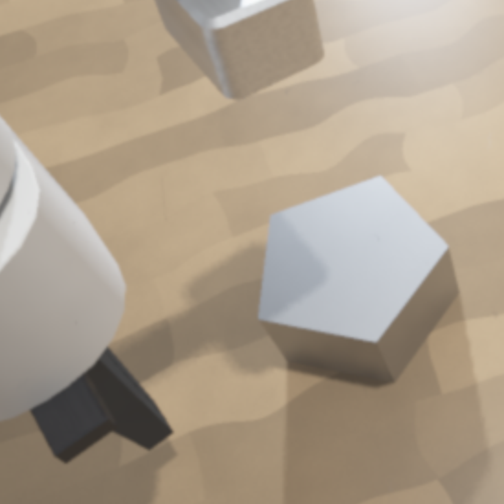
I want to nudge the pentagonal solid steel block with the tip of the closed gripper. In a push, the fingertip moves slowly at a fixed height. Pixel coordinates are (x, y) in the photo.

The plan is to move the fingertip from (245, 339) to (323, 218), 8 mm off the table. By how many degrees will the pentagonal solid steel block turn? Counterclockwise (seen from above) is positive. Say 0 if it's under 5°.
-23
